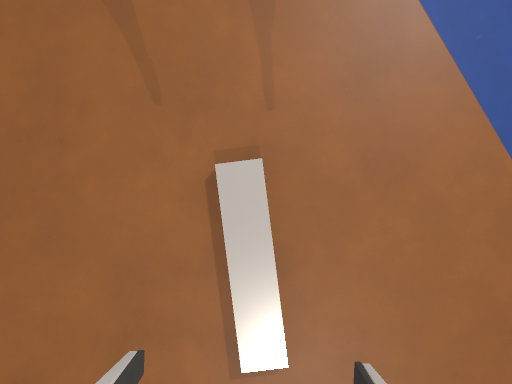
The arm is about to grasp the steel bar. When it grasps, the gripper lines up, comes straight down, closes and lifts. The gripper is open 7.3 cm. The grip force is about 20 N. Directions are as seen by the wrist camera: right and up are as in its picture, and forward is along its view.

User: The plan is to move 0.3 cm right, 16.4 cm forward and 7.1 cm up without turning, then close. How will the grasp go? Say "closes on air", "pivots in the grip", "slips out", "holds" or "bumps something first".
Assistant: pivots in the grip

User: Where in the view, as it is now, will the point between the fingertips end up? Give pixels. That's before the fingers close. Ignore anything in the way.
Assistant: (256, 180)

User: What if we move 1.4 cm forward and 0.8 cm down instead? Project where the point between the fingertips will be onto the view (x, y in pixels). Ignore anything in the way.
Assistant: (249, 370)

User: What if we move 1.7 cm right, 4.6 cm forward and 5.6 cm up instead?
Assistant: (286, 202)
